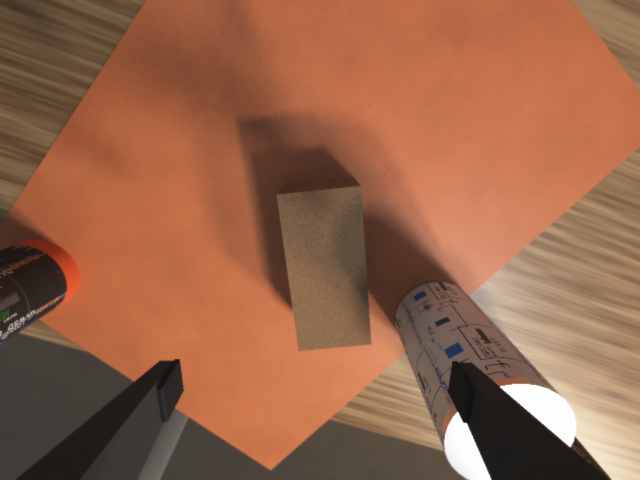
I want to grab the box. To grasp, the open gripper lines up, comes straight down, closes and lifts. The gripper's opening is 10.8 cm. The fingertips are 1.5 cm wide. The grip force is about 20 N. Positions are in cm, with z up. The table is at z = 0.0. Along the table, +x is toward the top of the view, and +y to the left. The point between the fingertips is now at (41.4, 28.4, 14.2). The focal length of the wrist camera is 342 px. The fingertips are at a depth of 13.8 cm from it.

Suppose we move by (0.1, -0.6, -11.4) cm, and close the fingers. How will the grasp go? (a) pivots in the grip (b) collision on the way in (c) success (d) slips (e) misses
c

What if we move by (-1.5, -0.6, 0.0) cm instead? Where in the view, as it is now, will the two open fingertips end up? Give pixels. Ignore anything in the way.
(201, 404) and (460, 405)

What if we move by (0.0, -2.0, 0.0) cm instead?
(231, 374) and (498, 376)

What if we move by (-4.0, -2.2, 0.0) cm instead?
(242, 450) and (488, 451)
